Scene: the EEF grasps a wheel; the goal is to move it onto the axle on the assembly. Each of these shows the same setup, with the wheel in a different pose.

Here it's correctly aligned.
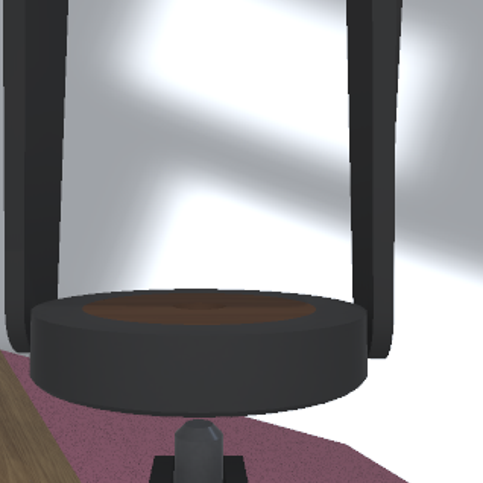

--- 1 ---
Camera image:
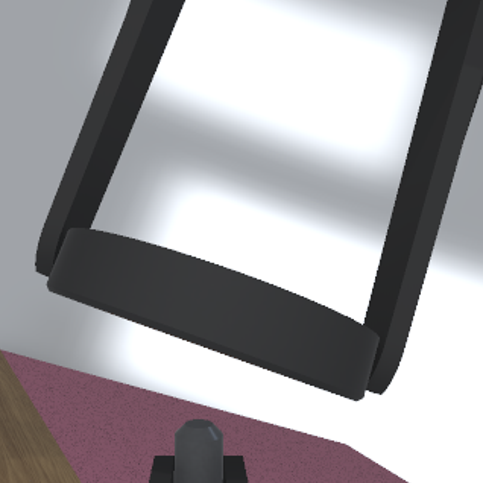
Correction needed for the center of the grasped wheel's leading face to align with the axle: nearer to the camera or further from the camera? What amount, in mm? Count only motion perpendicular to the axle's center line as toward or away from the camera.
0 mm
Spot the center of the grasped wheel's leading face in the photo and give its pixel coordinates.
[199, 345]
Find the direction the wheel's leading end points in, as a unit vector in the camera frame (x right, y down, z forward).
[-0.33, 0.91, -0.25]

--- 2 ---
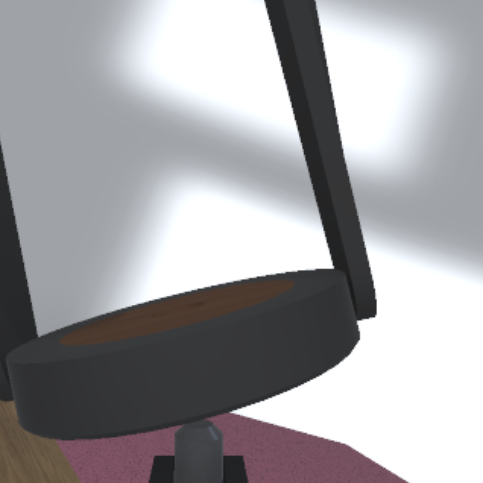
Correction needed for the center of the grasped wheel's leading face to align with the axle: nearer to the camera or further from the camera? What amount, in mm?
3 mm further
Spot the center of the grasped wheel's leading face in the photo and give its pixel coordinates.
[192, 372]
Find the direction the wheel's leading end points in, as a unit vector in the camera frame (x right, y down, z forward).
[0.23, 0.97, -0.08]
